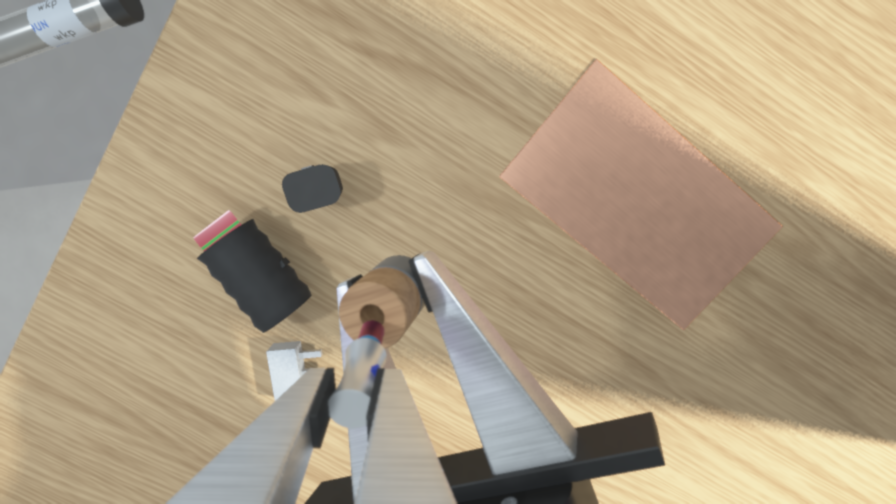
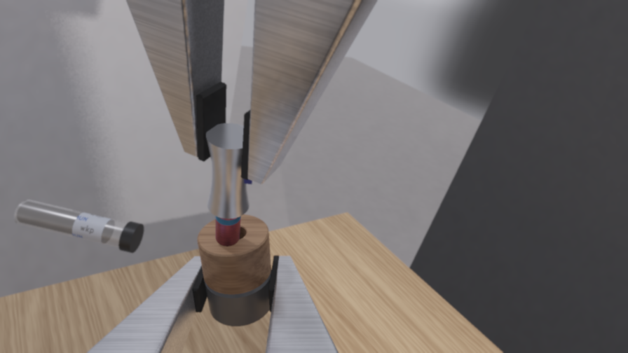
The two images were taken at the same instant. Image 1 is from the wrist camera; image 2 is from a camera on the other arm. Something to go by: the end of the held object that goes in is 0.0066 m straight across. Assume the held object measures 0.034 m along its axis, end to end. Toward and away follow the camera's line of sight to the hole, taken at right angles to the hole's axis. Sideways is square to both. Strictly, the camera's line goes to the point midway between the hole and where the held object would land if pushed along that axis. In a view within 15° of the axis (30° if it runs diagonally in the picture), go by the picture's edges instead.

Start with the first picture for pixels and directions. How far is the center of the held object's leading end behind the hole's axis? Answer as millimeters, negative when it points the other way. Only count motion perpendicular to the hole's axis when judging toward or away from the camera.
2.4
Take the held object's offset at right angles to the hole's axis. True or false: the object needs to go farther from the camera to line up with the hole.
False
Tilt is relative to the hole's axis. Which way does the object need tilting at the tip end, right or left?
Right
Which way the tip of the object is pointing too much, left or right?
It points too much to the left.
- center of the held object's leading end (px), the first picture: (373, 329)
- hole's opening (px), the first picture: (371, 316)
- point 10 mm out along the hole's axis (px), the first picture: (358, 331)
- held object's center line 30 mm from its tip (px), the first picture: (354, 397)
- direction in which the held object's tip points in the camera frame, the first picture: [0.01, -0.38, 0.92]
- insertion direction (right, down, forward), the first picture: [0.23, -0.27, 0.93]
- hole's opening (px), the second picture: (233, 232)
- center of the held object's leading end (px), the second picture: (227, 237)
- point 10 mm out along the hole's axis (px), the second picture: (229, 203)
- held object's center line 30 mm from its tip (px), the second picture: (230, 150)
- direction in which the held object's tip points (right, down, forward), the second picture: [-0.16, 0.77, 0.61]
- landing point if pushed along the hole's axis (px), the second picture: (228, 240)
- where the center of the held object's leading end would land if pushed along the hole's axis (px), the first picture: (374, 328)
